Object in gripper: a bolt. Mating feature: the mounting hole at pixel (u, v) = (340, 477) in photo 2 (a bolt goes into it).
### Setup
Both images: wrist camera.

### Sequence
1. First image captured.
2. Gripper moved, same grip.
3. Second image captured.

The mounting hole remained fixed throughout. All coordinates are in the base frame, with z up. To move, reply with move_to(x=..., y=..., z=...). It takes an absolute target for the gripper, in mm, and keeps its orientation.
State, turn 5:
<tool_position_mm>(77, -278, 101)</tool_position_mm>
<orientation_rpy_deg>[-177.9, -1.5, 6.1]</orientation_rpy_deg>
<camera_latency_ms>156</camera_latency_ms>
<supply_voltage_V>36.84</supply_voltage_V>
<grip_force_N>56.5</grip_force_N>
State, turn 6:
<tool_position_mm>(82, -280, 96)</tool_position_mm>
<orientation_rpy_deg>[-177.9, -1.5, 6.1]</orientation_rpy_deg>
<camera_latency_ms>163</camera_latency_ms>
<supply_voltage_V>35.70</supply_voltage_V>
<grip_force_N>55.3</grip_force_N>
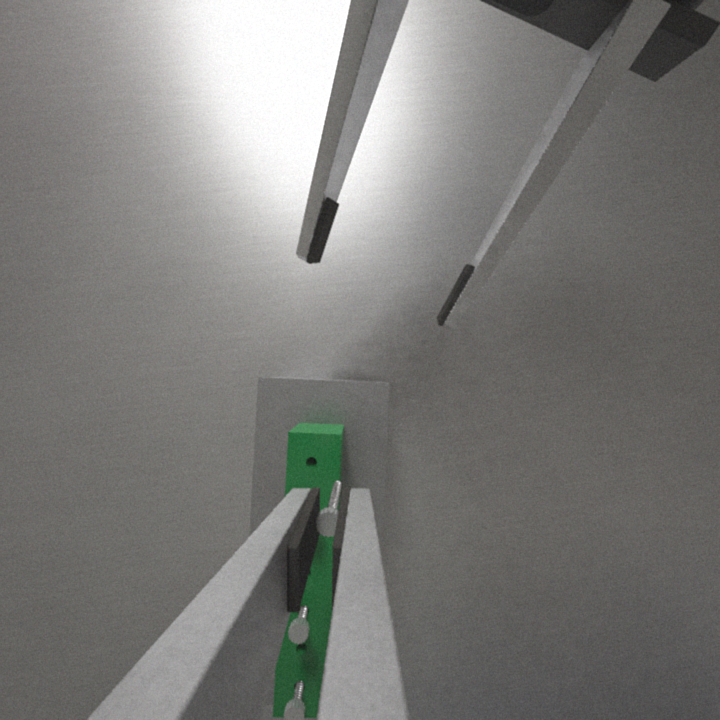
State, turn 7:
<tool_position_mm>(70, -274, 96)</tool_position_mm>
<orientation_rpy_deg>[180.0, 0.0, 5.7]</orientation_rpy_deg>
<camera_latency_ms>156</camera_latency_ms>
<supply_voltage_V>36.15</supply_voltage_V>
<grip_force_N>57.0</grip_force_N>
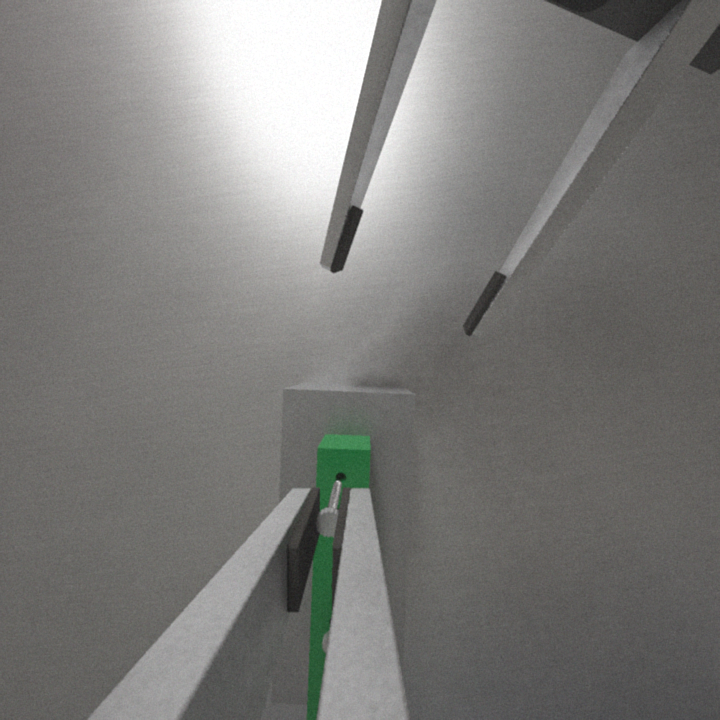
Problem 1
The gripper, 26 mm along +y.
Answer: move_to(x=70, y=-248, z=96)
